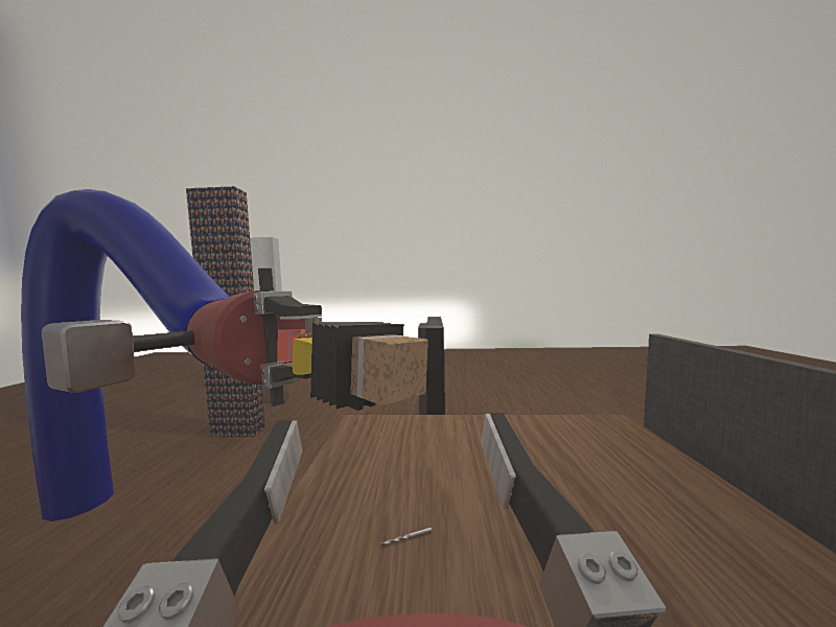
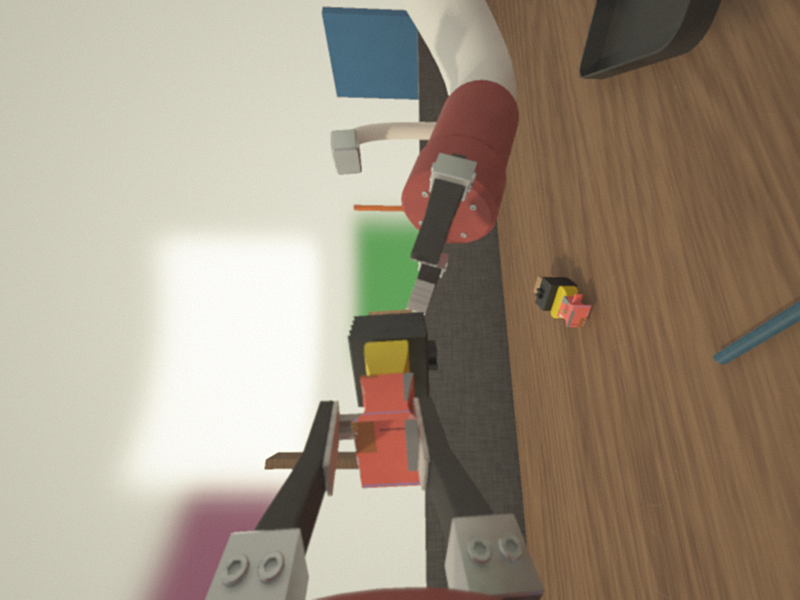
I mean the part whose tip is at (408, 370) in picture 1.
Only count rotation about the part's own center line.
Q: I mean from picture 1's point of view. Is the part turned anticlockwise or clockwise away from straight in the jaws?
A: clockwise
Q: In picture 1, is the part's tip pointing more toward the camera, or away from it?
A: toward
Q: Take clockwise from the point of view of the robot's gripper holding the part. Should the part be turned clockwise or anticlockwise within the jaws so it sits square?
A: clockwise
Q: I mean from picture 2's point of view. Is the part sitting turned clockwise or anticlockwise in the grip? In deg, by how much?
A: anticlockwise, 5°
